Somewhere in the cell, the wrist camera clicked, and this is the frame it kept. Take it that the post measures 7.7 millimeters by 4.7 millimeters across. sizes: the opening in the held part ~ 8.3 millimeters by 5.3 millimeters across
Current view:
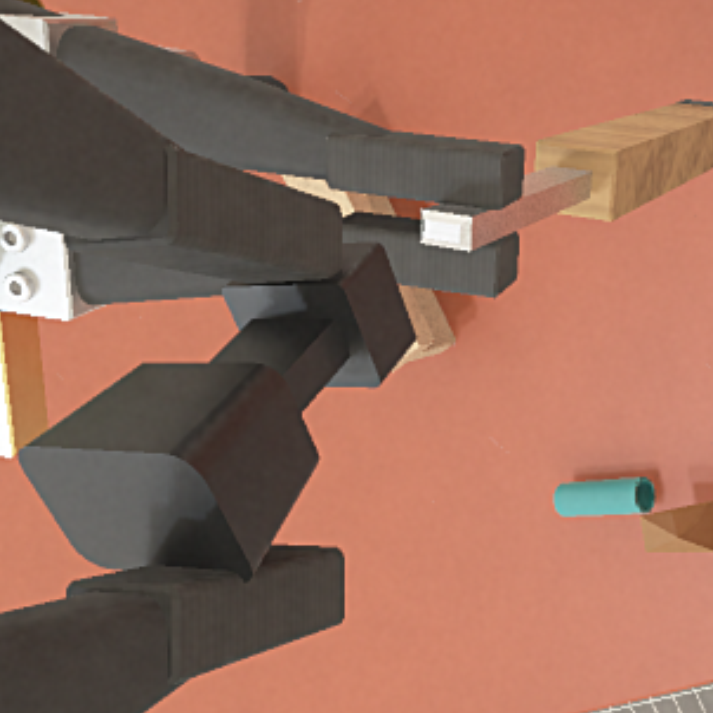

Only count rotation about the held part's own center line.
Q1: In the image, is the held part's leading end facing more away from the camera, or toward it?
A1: away
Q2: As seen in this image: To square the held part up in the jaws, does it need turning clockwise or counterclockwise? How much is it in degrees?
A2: counterclockwise, 2 deg
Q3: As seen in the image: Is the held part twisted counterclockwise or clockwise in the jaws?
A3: clockwise
